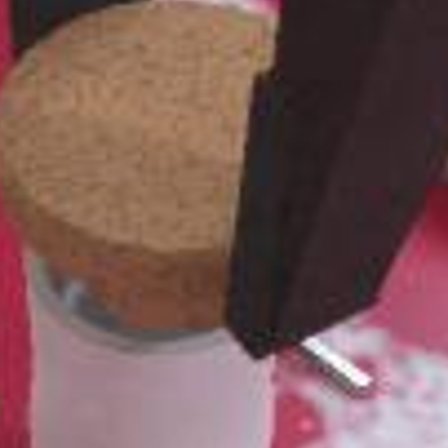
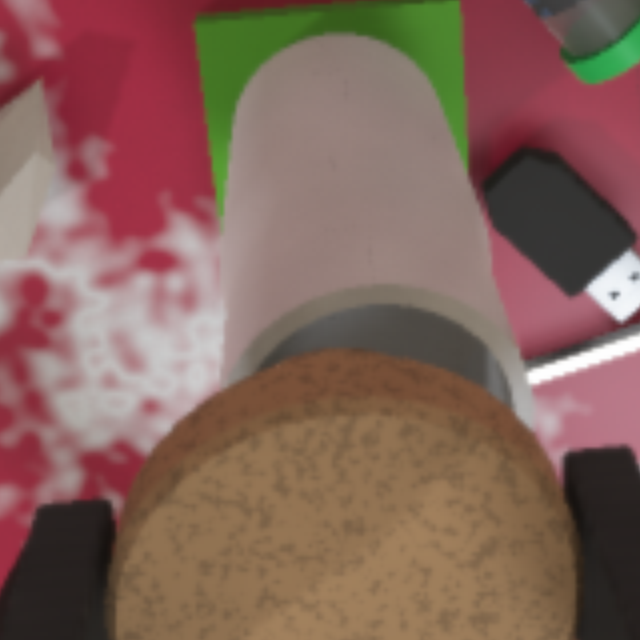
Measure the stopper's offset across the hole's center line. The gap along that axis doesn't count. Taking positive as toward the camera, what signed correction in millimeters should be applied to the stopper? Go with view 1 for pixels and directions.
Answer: -4 mm

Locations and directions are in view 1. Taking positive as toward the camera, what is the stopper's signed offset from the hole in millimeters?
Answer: +4 mm

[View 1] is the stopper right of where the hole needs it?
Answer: yes
